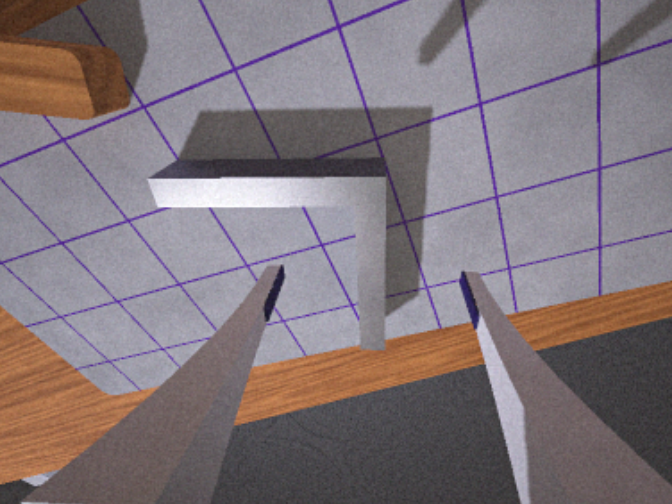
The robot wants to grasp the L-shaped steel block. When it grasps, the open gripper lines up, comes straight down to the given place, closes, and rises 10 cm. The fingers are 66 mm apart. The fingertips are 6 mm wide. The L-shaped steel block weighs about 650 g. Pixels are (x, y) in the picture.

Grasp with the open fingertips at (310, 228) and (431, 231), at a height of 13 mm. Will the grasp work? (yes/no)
yes
